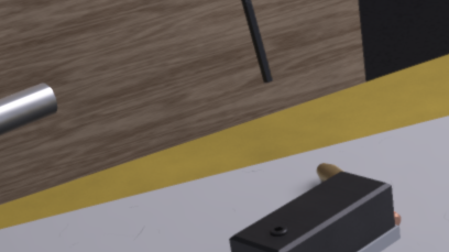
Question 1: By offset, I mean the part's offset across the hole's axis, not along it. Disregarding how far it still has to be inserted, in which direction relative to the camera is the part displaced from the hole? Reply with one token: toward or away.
toward
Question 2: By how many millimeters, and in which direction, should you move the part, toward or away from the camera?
4.0 mm away from the camera
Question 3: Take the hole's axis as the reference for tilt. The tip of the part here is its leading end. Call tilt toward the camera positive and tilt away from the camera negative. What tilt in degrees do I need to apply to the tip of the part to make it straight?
-8.6°
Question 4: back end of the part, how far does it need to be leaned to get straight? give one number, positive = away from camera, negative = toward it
-8.6°
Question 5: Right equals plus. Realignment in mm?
-3.8 mm
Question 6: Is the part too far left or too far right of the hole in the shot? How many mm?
Right, 3.8 mm
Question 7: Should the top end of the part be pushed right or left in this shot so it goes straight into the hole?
Right.
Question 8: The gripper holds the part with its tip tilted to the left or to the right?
The tip is tilted to the right.
